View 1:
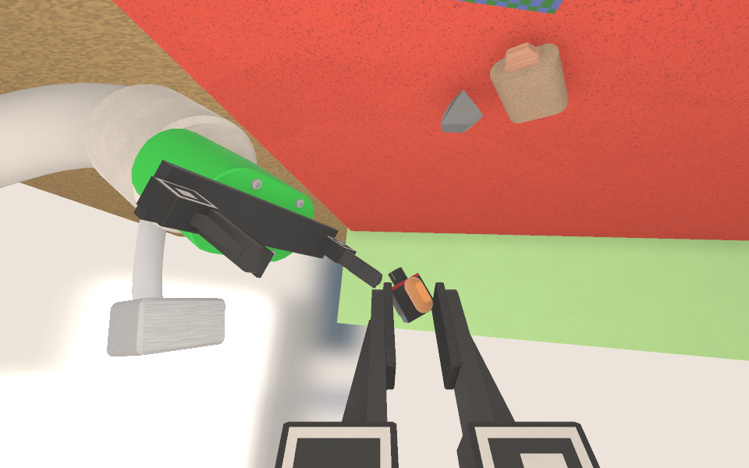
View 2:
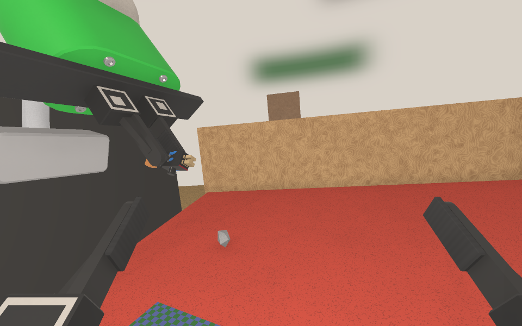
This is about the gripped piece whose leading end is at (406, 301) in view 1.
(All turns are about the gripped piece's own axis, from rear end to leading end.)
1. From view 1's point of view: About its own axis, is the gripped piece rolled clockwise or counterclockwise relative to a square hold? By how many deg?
counterclockwise, 29 degrees
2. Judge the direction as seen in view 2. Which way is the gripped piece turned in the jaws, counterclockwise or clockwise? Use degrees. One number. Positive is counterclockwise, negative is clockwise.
-29
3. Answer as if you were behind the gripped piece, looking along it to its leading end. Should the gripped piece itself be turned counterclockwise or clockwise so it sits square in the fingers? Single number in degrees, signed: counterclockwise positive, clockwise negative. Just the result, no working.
-29
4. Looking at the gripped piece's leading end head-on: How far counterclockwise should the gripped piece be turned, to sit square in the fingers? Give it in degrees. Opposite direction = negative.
29
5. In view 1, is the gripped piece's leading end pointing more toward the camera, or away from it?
away
